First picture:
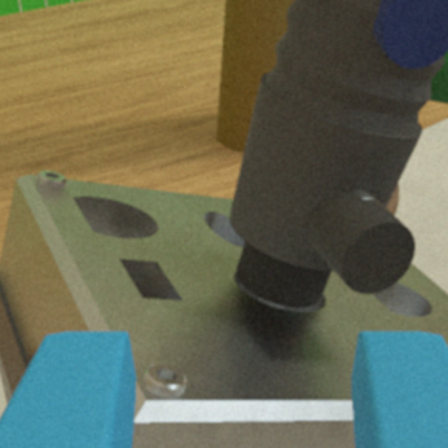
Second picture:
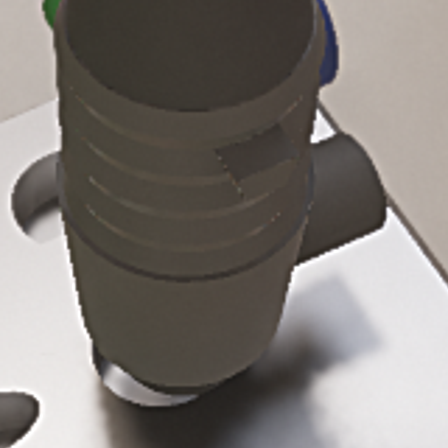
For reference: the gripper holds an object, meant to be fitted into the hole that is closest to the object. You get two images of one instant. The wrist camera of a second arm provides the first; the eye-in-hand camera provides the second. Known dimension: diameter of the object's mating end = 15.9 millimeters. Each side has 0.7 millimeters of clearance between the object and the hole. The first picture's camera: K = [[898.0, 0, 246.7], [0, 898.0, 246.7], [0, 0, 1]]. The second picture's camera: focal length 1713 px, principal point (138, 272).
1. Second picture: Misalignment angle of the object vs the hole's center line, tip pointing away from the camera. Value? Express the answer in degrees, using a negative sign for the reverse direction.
-1
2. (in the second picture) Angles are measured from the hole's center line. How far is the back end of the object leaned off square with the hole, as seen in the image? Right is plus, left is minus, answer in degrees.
3°
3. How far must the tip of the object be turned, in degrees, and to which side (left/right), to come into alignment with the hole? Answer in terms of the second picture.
3 degrees, right
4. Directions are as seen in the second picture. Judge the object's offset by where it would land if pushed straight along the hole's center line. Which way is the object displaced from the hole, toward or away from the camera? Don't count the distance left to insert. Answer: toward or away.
toward
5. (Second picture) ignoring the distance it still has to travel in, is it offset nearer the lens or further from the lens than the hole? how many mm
nearer the lens, 0.9 mm
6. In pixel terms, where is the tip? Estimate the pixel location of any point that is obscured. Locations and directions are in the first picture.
(278, 284)
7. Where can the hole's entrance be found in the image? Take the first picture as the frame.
(280, 288)
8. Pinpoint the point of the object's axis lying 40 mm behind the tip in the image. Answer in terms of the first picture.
(354, 68)
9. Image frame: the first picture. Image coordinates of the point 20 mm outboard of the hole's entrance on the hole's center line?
(313, 185)
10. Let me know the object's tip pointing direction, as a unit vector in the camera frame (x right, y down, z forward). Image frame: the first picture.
[-0.28, 0.87, 0.40]
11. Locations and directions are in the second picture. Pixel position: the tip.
(179, 342)
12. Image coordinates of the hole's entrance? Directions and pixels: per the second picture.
(160, 343)
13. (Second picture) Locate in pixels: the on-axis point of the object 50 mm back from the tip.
(187, 76)
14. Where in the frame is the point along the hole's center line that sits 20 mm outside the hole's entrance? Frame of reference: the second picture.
(152, 255)
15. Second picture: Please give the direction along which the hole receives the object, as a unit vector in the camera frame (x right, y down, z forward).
[0.06, 0.54, 0.84]
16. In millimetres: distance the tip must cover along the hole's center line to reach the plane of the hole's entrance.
1.6 mm
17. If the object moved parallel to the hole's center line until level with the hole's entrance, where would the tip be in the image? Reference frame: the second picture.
(180, 348)
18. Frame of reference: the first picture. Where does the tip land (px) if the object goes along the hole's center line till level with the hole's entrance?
(275, 292)
